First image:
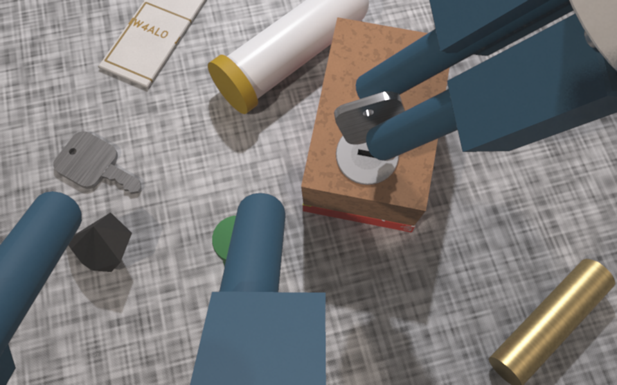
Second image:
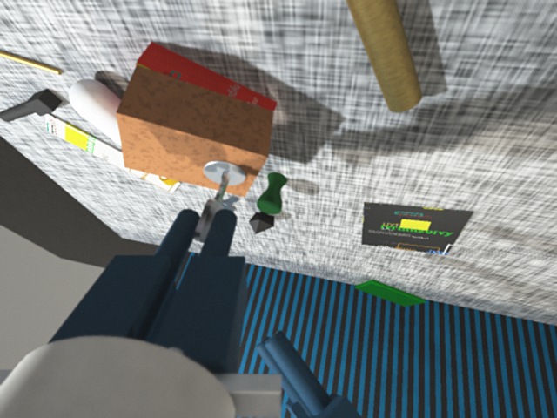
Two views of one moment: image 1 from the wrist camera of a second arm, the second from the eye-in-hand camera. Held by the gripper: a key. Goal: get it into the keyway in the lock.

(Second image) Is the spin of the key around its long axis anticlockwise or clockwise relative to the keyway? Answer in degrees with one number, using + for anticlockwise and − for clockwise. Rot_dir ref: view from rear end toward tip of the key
21
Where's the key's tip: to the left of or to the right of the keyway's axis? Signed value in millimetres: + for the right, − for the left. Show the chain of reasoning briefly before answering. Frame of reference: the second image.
Tip at [228, 170], keyway at [224, 174]
Gap along the axis ≈ 2.6 mm
Pushed straight in, it lands at [229, 167]
Its miss has a component of 3.1 px to the right
Scale that way ≈ 1.58 px/mm
Offset = 3.1 / 1.58 = 2.0 mm
So: 2.0
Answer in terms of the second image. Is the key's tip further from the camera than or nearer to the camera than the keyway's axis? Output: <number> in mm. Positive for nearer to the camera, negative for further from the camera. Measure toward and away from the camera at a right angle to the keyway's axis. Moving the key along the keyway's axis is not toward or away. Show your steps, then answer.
The second image: tip at [228, 170], keyway at [224, 174]
The first image: tip at [389, 158], keyway at [367, 153]
Let g be the gap along the axis, d the offset away from the second image's camera, and s the offset to the right in the second image
s ≈ 2.0 mm
In the second image it looks -2.8 mm out along the axis: 0.85 g + 0.52 d = -2.8
In the first image it looks 9.8 mm across the axis (right is positive): -0.99 d + 0.15 s = 9.8
Solving: g = 2.6 mm, d = -9.6 mm
So: 9.6
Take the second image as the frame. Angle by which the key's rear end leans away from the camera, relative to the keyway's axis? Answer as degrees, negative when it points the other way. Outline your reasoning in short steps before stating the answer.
If it were straight, the key would be seen about 58° from end-on
It's seen about 76° from end-on
Its rear end leans 76 - 58 = 18° further from the camera, so its tip points nearer to the camera
So: 18
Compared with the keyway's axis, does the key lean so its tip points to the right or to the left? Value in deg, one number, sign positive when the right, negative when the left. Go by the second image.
9
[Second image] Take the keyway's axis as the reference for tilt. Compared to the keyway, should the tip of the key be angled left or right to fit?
Left.
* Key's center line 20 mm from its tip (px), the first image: [379, 136]
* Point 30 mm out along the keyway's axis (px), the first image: [372, 131]
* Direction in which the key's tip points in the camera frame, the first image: [0.31, 0.40, 0.86]
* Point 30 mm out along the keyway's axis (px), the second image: [216, 215]
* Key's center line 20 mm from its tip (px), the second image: [217, 200]
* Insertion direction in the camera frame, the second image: [0.08, -0.89, 0.45]
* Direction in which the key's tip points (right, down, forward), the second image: [0.31, -0.93, 0.18]
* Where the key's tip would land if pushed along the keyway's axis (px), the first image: [388, 159]
